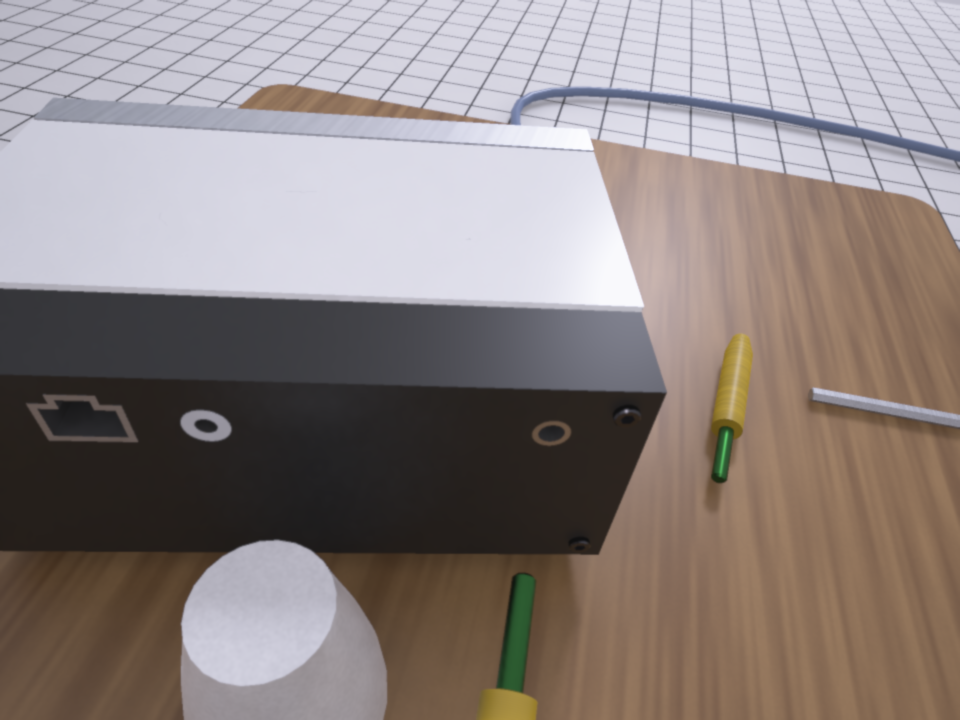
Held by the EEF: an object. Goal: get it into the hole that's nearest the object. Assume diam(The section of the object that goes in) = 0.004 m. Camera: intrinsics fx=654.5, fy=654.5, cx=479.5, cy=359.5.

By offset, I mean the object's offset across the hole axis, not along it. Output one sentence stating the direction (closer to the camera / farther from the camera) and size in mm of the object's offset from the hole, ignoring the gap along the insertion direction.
The object is 8.9 mm farther from the camera.
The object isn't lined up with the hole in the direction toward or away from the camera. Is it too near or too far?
Too far
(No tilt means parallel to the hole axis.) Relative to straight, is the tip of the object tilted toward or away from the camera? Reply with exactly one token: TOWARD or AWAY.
TOWARD
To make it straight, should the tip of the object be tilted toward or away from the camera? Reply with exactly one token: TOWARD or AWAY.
AWAY
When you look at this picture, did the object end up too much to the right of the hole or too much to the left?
left
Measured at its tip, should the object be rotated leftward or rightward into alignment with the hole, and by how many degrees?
Leftward, 12°
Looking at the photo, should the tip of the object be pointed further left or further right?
It should be pointed further left.
